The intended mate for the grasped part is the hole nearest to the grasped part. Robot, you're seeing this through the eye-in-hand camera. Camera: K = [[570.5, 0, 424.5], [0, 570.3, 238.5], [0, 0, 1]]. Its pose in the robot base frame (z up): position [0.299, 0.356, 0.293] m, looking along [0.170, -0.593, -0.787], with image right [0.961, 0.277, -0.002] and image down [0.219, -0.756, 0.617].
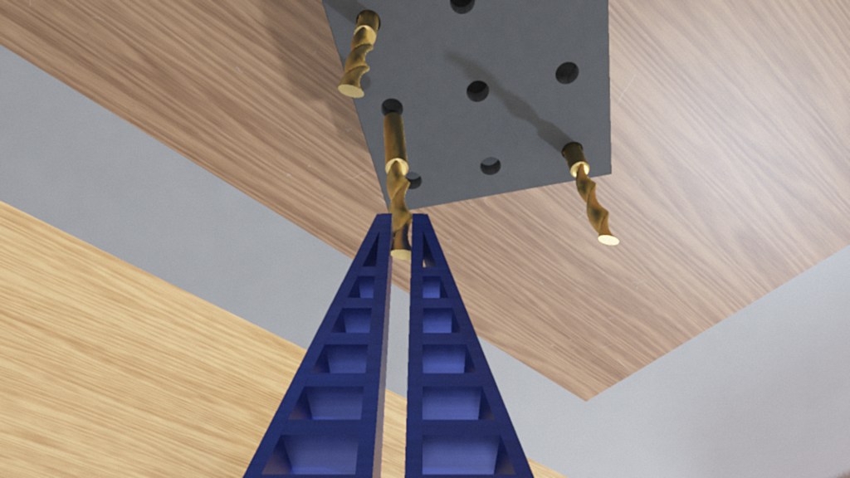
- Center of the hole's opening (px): (392, 108)
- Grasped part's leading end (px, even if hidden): (393, 120)
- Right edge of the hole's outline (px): (403, 110)
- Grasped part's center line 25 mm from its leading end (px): (395, 156)
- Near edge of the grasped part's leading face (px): (393, 113)
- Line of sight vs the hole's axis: 25°
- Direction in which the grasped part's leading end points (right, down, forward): [-0.08, -0.61, 0.79]
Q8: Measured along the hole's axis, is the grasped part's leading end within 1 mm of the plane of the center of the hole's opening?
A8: No
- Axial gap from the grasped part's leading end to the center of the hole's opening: 12.9 mm
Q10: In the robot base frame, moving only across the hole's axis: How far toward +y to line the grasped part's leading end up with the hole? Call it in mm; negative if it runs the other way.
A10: -1.8
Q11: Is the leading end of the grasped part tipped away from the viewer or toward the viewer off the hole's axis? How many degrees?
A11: 1° away
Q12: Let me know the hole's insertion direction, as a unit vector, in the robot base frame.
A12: [0.00, 0.00, -1.00]
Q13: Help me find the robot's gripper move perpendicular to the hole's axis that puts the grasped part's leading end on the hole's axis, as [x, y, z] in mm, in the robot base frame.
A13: [-0.6, -1.8, 0.0]
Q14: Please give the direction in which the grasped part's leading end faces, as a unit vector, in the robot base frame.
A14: [-0.07, -0.03, -1.00]
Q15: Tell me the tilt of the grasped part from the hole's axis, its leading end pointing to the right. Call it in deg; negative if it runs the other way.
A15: -5
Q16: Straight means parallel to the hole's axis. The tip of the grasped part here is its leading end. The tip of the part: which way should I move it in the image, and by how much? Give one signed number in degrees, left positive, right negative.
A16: -5°
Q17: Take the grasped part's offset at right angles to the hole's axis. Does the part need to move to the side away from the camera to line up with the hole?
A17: Yes
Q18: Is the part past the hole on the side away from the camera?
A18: No
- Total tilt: 5°
